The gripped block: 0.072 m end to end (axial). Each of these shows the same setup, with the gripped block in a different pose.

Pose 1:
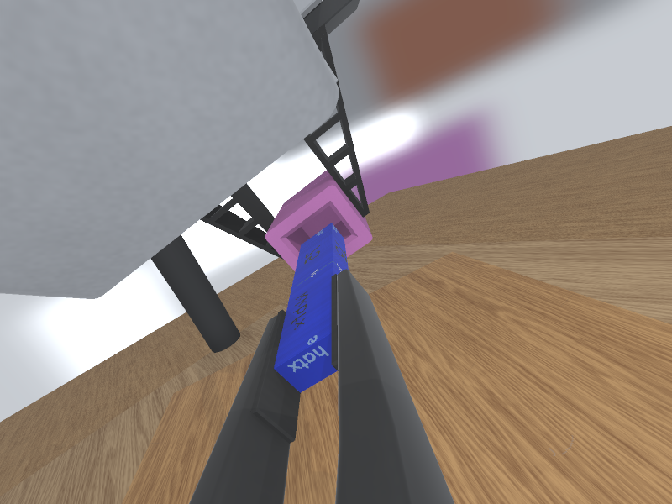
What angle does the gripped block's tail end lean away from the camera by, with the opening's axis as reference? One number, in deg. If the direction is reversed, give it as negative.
0

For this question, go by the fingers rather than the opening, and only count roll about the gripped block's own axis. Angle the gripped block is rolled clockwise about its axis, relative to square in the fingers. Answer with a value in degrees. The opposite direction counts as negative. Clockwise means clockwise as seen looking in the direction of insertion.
0

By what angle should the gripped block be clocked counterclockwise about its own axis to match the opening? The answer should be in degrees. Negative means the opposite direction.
0

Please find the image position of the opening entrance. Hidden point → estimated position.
(319, 237)

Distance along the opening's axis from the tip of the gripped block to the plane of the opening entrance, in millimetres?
0.2 mm

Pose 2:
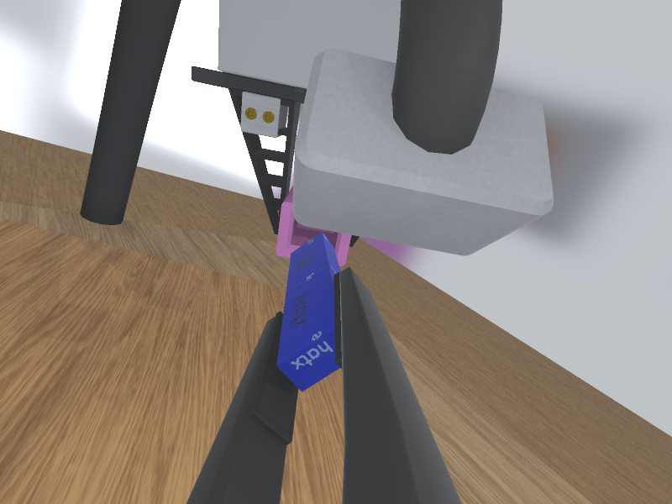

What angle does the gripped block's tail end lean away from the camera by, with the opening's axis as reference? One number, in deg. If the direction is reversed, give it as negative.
-4

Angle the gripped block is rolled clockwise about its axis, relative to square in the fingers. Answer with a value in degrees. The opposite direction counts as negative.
2

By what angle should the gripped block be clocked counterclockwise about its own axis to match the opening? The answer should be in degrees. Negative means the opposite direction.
-45

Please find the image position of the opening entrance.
(314, 235)

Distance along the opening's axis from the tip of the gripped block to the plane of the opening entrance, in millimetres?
25.8 mm

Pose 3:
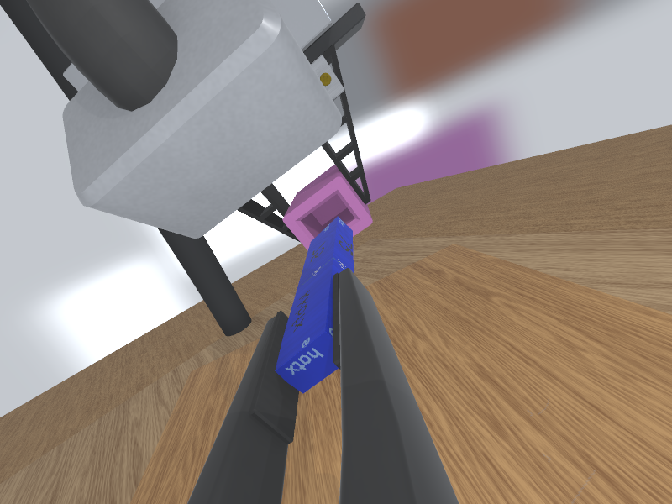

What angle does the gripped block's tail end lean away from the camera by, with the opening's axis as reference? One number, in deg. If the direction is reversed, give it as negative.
1

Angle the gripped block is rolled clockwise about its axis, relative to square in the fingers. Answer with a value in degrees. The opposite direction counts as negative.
-9

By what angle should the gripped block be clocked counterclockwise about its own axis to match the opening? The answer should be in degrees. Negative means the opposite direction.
-9

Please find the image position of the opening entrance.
(327, 220)

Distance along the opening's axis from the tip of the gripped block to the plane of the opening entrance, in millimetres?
27.2 mm

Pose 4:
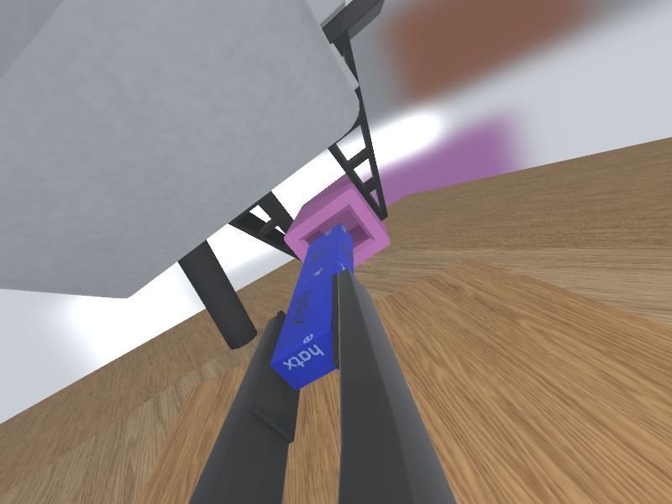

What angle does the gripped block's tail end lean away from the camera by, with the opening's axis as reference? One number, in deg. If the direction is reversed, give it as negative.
0

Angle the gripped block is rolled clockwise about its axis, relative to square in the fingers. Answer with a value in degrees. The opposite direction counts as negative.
0

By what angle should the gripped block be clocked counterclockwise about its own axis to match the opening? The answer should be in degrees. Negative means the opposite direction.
0

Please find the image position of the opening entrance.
(336, 240)

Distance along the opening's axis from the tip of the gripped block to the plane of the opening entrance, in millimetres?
0.7 mm

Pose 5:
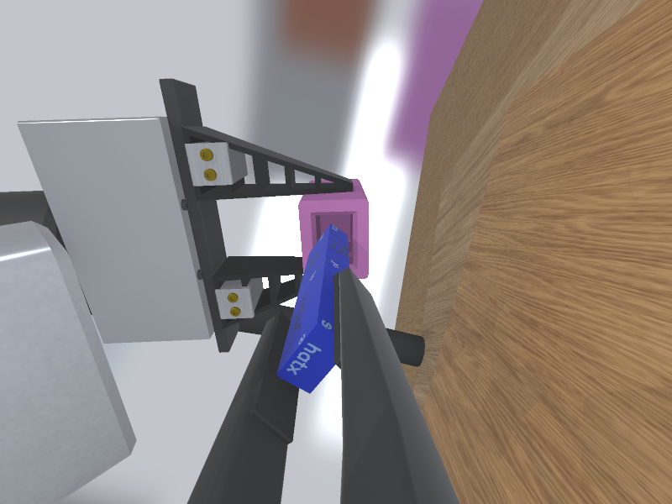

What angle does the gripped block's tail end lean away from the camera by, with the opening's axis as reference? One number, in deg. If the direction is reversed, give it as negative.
-1

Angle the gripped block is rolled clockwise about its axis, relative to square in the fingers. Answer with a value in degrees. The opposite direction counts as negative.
-19

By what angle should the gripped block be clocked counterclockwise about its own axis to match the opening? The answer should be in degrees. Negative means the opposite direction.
36

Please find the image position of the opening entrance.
(334, 242)

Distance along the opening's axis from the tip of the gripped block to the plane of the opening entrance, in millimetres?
2.3 mm
